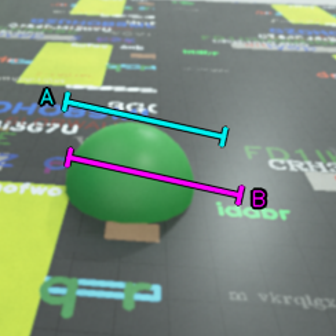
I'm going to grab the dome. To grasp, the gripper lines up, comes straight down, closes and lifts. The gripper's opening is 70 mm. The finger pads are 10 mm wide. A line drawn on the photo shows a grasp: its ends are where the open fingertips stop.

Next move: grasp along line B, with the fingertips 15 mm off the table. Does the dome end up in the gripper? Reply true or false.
false
